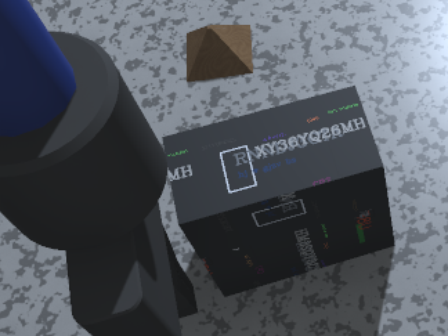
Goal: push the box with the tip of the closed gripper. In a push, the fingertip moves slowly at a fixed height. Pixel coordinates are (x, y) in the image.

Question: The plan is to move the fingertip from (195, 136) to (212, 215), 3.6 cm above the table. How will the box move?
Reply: It slides, and turns counterclockwise by about 30° (seen from above).
